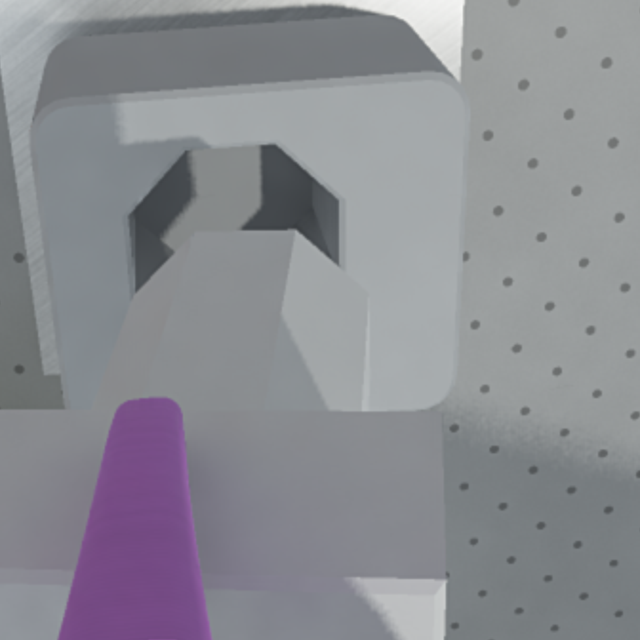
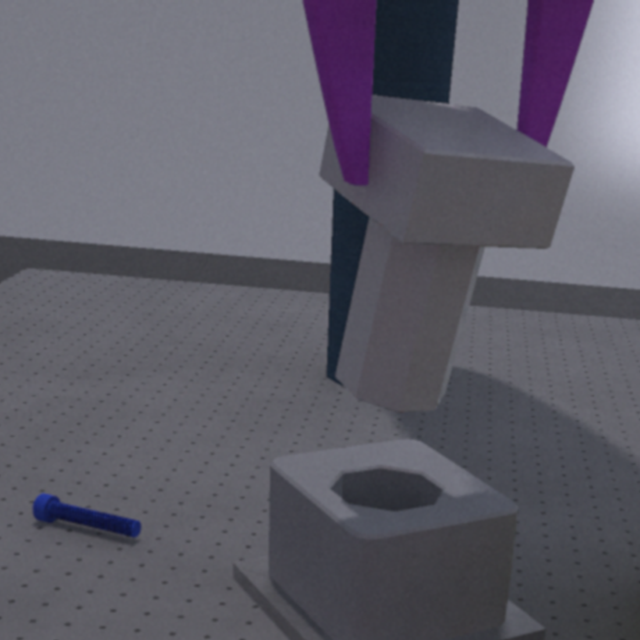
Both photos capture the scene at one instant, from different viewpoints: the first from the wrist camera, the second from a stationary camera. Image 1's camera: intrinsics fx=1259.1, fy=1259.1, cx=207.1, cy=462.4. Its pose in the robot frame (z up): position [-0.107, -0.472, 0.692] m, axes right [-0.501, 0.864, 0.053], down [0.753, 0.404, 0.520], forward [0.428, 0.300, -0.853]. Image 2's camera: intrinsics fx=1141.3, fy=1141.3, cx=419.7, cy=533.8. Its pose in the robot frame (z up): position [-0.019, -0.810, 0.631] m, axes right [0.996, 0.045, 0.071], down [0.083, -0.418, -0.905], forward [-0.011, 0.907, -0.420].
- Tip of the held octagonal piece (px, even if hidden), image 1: (253, 333)
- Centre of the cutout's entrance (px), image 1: (236, 251)
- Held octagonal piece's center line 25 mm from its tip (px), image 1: (236, 418)
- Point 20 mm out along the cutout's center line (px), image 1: (244, 293)
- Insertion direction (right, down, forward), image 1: [-0.05, -0.52, 0.85]
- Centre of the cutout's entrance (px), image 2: (387, 487)
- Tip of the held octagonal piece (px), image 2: (390, 387)
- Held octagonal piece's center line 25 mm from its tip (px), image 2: (405, 324)
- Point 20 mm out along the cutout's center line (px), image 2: (390, 437)
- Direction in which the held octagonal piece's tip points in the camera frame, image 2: [-0.23, 0.82, 0.52]
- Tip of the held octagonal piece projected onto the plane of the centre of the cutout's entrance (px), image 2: (383, 487)
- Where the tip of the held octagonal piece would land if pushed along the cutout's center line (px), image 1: (236, 244)
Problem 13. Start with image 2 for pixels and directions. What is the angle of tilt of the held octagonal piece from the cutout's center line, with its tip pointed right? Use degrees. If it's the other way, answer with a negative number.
-9
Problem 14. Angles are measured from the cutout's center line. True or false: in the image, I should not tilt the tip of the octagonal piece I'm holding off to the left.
True
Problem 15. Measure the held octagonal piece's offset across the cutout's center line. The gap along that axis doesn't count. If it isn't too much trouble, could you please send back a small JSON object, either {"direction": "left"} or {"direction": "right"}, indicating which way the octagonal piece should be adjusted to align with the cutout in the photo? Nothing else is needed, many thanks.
{"direction": "right"}
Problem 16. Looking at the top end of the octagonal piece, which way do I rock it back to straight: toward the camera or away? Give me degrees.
Away from the camera, 7°
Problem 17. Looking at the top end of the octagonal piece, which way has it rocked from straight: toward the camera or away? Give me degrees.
Toward the camera, 7°
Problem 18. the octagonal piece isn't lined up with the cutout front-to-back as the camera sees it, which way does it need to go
back, away from the camera
